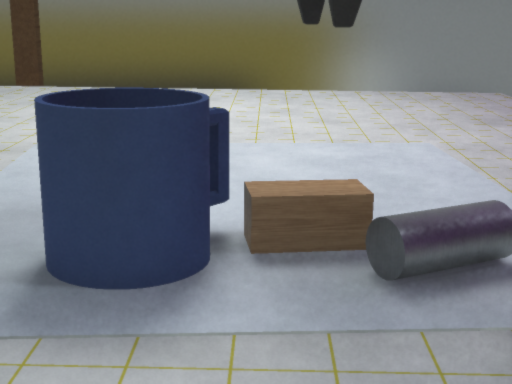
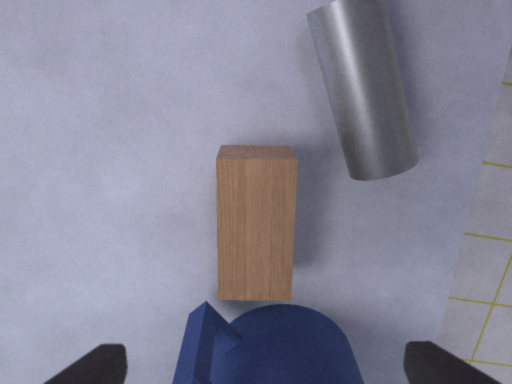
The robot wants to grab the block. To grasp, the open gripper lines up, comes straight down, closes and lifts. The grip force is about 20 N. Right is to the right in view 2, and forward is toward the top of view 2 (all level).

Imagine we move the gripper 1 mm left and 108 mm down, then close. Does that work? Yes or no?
Yes

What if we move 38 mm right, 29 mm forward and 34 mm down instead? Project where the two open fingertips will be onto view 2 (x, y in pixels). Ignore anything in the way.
(280, 193) and (500, 192)

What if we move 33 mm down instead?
(157, 285) and (366, 284)

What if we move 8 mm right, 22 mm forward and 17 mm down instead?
(170, 240) and (422, 238)

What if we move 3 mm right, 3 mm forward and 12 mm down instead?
(150, 316) and (398, 314)
